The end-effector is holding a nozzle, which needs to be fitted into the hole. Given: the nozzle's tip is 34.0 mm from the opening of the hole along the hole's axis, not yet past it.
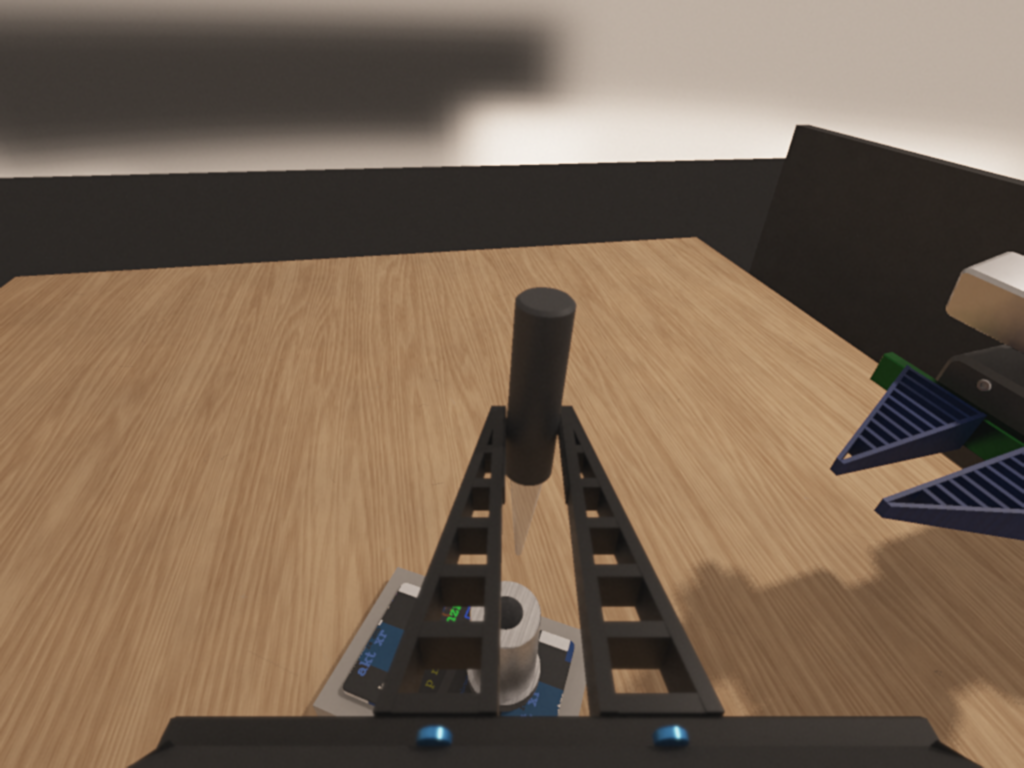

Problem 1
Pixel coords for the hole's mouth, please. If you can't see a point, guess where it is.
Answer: (505, 612)

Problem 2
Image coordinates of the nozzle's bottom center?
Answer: (518, 552)

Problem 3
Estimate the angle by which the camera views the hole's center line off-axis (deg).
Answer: 30°

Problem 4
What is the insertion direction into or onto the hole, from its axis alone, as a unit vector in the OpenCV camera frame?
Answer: [-0.03, 0.81, 0.59]

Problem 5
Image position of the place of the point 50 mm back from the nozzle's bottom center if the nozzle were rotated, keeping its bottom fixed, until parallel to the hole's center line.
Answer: (524, 449)

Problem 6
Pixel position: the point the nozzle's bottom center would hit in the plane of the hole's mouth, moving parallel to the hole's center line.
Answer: (515, 605)

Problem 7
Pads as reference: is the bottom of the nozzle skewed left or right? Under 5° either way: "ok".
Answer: ok

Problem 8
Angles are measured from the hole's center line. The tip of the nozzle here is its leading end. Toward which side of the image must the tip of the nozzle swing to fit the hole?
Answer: Right

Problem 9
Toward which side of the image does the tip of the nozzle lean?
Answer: Left

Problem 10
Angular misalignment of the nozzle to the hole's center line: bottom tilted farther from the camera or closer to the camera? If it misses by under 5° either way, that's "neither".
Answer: neither

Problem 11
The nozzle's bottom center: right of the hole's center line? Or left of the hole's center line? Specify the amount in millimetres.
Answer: right, 3.8 mm

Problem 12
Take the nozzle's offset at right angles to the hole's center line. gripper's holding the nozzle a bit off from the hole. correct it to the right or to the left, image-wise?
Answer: to the left

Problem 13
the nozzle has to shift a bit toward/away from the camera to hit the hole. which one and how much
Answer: toward, 2.9 mm

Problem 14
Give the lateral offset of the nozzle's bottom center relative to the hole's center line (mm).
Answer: 4.7 mm
